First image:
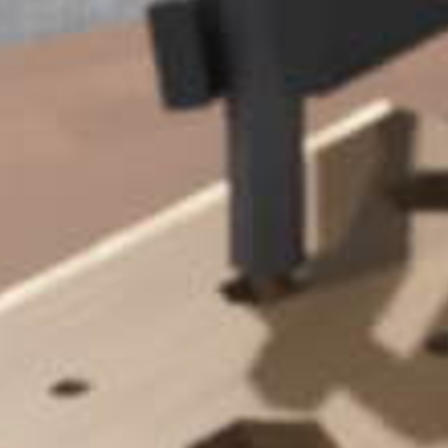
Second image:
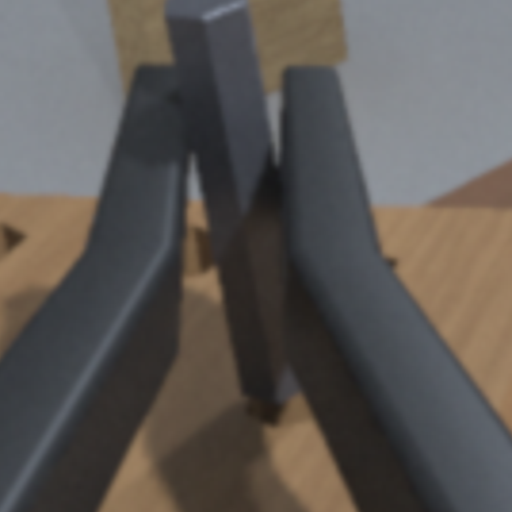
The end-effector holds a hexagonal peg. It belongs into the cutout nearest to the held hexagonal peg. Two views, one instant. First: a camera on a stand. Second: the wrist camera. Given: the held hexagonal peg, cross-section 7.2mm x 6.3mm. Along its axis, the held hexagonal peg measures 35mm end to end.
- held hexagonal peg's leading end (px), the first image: (268, 266)
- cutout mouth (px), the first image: (261, 287)
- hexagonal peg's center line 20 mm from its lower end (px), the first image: (263, 53)
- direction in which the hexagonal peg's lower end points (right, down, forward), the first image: [0.06, 0.93, 0.37]
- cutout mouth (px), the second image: (291, 400)
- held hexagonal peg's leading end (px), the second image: (278, 379)
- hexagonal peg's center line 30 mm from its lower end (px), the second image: (216, 60)
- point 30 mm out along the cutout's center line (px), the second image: (241, 66)
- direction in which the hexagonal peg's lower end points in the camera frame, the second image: [0.18, 0.91, 0.39]
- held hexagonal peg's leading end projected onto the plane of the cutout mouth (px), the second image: (281, 401)
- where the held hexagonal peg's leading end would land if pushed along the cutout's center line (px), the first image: (270, 287)
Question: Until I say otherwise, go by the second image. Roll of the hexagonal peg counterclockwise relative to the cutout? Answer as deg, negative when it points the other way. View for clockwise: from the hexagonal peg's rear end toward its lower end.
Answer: 21
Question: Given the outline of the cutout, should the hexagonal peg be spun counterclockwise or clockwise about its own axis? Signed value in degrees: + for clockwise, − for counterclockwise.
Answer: 21
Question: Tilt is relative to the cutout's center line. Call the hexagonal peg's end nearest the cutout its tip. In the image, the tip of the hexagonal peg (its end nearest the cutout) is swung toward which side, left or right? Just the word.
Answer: right
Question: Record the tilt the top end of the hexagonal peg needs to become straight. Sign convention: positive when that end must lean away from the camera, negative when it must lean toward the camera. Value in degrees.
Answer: 6°
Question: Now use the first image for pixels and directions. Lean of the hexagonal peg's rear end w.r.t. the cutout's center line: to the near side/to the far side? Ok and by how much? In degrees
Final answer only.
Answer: far side, 5 degrees
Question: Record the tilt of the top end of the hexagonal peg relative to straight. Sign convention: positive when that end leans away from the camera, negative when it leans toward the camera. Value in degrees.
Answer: 5°
